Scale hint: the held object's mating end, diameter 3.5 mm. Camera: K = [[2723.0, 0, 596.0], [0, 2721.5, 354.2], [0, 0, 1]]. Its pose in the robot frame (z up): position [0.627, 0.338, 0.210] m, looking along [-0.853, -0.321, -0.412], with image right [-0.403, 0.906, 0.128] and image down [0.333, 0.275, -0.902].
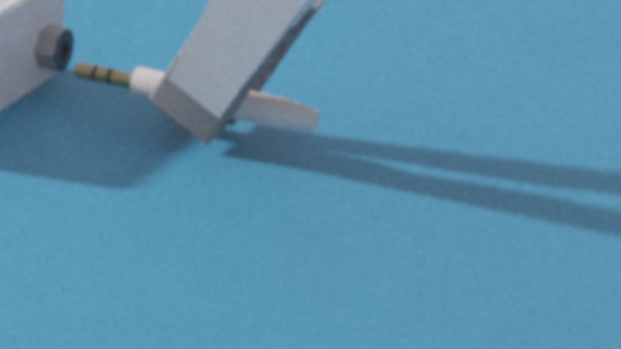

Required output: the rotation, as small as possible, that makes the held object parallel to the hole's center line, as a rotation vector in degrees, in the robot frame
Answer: [0, 0, 0]

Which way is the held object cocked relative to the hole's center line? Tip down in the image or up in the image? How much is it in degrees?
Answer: 0°

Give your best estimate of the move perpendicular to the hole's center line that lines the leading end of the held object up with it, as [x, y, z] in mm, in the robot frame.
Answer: [-6.3, -1.0, 1.3]

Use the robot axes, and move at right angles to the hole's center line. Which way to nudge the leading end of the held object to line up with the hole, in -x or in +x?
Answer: -x

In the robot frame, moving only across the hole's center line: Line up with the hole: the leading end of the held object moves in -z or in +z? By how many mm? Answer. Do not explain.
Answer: +z, 1.3 mm

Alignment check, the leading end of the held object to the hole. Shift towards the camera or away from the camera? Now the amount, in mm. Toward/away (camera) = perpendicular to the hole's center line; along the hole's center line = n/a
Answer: Away, 5.5 mm

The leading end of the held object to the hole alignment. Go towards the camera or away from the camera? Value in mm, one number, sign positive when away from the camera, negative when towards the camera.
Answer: 5.5

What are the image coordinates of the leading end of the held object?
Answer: [76, 69]

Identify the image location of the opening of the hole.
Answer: [64, 50]

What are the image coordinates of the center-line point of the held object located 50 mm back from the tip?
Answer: [293, 115]

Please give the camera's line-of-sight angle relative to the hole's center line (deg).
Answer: 68°

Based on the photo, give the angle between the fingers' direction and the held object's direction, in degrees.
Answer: 62°

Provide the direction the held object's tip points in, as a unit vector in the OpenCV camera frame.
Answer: [-0.96, -0.22, 0.18]

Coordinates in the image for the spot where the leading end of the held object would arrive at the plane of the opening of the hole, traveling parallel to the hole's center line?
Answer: [51, 63]

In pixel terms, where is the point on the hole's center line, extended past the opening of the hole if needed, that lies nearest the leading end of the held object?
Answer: [89, 55]
